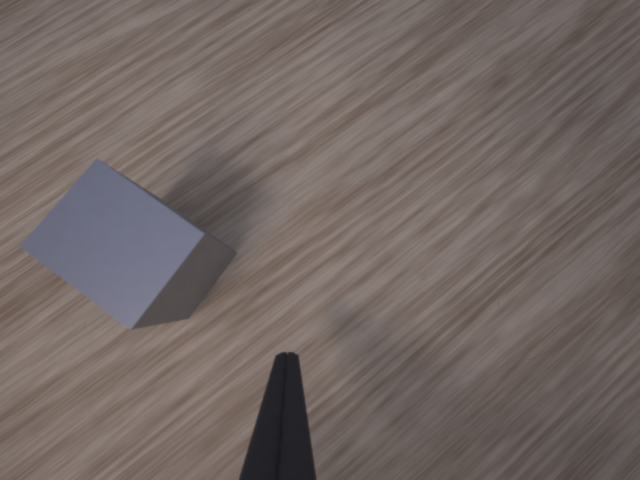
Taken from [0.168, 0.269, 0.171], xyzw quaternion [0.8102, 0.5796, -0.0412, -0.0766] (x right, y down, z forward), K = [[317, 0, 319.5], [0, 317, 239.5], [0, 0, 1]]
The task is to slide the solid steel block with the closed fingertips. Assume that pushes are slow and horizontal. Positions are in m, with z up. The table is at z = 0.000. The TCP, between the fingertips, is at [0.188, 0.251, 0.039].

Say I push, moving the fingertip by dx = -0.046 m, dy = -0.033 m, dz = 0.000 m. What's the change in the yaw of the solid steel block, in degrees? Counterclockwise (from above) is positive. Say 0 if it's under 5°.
0

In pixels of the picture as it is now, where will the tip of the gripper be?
[175, 275]
